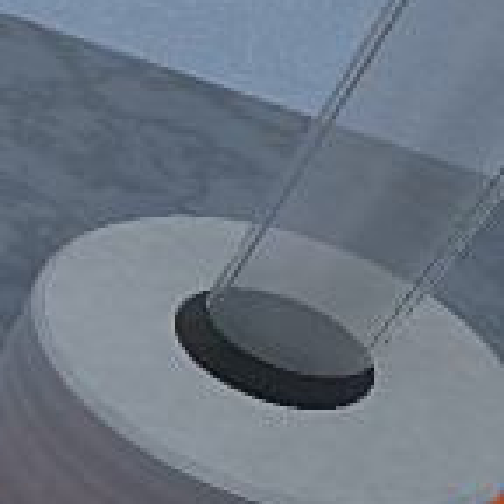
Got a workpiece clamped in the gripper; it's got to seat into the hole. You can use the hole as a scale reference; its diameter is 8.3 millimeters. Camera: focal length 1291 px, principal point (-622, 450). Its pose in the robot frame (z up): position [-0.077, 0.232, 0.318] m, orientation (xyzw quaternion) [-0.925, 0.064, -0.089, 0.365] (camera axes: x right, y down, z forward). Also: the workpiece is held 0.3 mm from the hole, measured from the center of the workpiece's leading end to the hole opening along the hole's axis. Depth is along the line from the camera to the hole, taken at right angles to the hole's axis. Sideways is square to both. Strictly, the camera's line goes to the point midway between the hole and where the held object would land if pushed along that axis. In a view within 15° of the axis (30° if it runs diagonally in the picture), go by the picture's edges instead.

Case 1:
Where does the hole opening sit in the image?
(272, 345)

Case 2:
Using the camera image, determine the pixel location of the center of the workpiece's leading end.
(291, 324)

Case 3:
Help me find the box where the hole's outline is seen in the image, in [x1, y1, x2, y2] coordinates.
[174, 288, 374, 409]

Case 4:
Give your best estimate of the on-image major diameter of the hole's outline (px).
210 px

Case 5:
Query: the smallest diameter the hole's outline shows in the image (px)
105 px

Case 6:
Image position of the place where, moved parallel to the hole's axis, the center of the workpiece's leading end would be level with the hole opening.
(288, 328)

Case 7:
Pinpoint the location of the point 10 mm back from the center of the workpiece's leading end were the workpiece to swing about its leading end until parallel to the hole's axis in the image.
(418, 137)

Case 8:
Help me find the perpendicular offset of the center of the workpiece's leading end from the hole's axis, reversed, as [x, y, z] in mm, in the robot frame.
[-1.5, -0.9, -0.2]

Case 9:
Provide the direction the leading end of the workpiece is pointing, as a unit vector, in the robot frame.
[0.09, -0.03, -1.00]

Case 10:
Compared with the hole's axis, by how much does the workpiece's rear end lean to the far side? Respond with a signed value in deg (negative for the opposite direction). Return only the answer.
1.7

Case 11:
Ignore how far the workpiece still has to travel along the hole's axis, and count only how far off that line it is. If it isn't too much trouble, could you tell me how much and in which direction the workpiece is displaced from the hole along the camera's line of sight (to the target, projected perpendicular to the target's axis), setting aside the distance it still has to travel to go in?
1.7 mm away from the camera

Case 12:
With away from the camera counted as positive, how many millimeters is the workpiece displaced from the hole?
1.7 mm

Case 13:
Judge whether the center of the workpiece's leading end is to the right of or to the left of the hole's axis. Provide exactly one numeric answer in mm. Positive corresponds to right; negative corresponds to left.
0.1

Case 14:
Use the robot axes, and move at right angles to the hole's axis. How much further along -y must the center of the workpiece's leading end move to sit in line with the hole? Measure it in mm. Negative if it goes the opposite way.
0.9

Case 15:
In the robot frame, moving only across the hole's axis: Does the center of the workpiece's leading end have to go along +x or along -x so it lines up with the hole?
-x

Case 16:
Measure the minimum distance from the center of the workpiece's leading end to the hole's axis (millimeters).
1.7 mm
